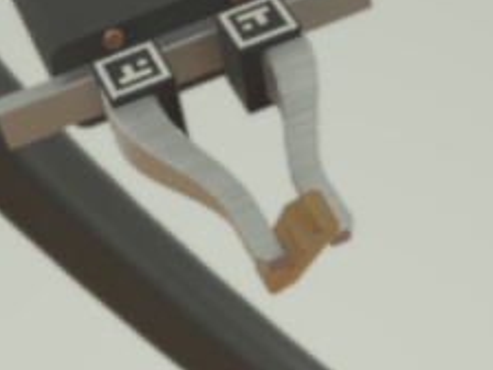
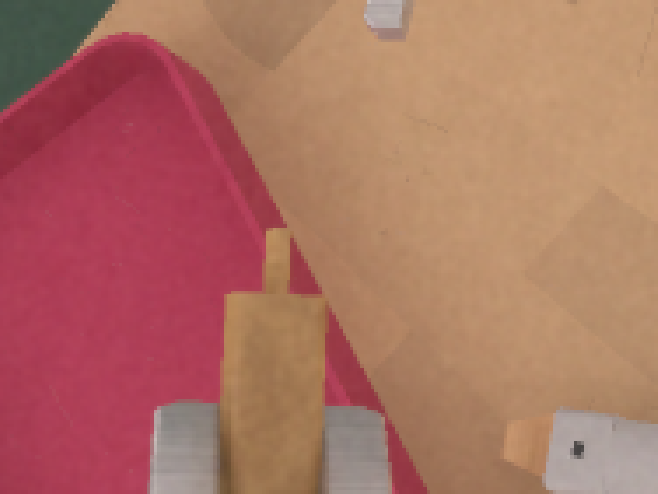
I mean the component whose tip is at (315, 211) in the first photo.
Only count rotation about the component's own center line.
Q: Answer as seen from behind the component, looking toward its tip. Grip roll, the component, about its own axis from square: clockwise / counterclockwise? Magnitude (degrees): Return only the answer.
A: 8° clockwise

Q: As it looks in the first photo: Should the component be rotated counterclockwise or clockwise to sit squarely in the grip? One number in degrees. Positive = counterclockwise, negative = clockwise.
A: -8
